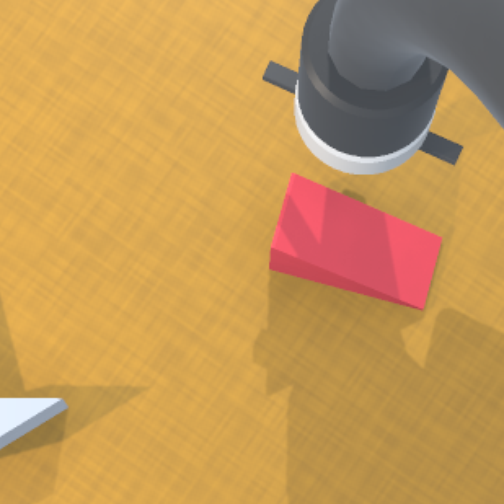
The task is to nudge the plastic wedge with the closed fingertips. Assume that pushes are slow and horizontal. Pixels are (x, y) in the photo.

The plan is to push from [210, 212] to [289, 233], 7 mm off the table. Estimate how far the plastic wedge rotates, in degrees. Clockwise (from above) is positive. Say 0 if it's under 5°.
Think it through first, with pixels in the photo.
In the photo, it goes mostly right.
The center of mass is at [334, 240]. Projected to the push's height, it's at [333, 244].
The push's line passes through the center of mass.
Pushing right, through the center of mass, slides it with almost no turn.
Answer: 0
